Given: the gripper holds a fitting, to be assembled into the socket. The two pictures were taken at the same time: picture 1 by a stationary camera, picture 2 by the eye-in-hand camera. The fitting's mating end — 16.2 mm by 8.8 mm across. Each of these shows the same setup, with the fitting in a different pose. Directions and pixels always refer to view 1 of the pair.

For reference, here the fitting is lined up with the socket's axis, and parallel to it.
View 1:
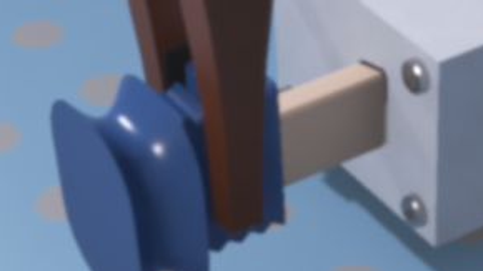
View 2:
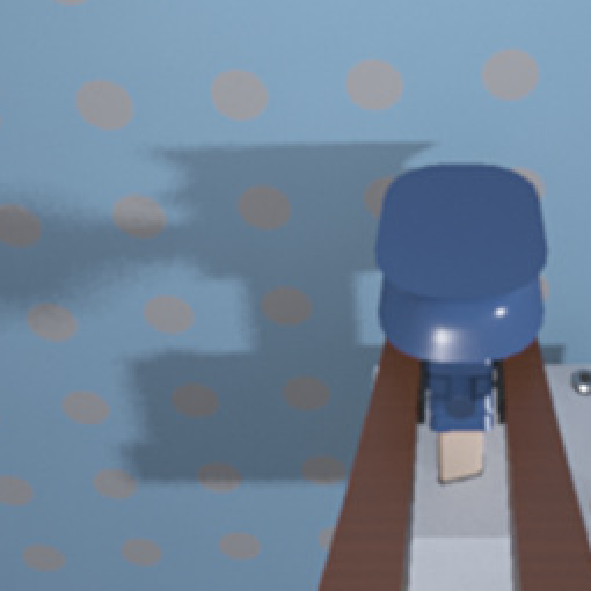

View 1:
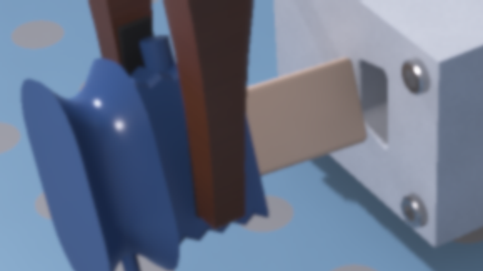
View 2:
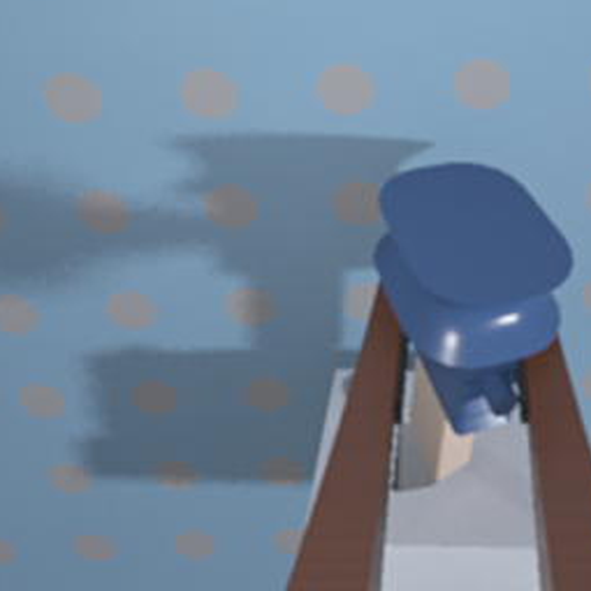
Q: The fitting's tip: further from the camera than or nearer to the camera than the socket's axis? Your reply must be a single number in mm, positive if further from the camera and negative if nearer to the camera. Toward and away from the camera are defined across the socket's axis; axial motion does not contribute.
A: 4.4
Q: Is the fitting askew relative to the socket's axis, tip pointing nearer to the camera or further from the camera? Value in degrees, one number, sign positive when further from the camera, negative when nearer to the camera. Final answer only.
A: -2
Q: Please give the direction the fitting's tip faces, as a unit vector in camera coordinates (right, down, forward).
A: [0.86, -0.35, 0.37]
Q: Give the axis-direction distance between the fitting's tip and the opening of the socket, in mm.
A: 2.0
